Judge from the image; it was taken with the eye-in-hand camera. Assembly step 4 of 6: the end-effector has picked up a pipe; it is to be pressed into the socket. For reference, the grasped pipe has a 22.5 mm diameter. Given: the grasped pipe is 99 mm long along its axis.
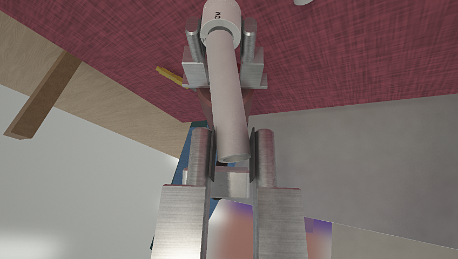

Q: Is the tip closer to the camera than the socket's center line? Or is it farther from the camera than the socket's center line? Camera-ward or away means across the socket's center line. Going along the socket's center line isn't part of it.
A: closer

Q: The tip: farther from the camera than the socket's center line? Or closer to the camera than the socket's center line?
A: closer

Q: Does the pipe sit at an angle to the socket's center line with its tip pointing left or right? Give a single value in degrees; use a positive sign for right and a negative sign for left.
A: -9

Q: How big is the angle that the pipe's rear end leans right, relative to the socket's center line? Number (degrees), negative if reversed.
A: +9

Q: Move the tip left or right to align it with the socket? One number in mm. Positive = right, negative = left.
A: +1.0
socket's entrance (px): [220, 37]
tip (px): [219, 41]
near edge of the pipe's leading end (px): [219, 29]
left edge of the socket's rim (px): [207, 36]
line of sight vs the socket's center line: 42°
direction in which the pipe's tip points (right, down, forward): [-0.12, -0.93, 0.34]
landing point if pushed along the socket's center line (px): [219, 31]
